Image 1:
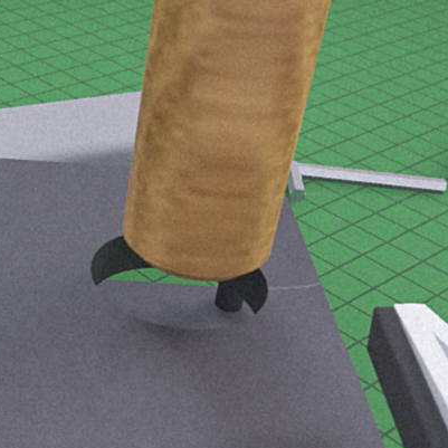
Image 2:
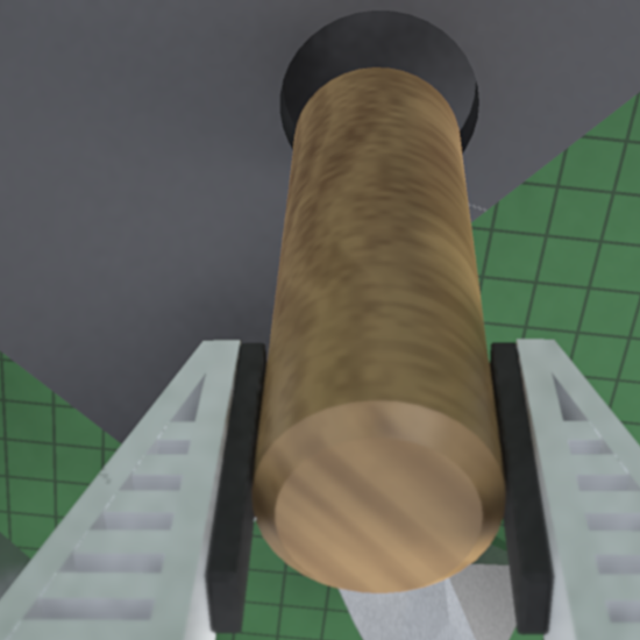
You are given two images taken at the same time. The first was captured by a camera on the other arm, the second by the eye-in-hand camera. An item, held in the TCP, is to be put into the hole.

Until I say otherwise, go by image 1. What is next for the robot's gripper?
It's lined up and straight, so guide it straight in.
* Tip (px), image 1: [194, 248]
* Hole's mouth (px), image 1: [178, 276]
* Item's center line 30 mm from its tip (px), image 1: [233, 39]
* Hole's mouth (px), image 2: [379, 107]
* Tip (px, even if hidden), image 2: [377, 138]
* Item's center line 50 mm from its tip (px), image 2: [377, 372]
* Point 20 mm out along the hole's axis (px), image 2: [379, 178]
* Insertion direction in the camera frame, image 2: [0.03, -0.56, 0.83]
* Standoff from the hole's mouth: 5.6 mm
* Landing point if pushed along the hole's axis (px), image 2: [376, 120]
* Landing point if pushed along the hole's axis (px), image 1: [187, 281]
